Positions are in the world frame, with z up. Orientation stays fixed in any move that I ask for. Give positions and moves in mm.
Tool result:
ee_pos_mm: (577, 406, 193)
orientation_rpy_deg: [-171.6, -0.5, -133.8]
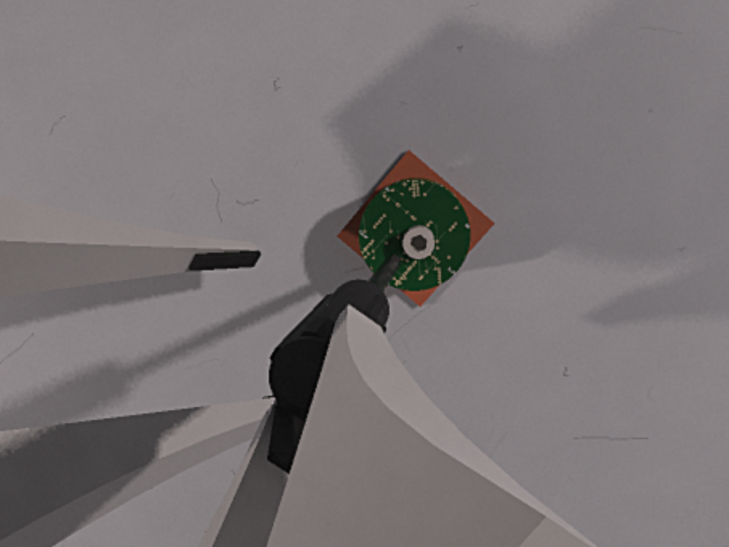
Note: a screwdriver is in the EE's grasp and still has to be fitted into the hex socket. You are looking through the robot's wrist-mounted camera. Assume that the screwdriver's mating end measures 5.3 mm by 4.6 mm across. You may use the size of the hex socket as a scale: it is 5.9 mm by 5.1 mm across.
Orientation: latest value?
[-171.6, -0.5, -133.8]

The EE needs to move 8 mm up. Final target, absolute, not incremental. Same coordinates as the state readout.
(577, 406, 201)
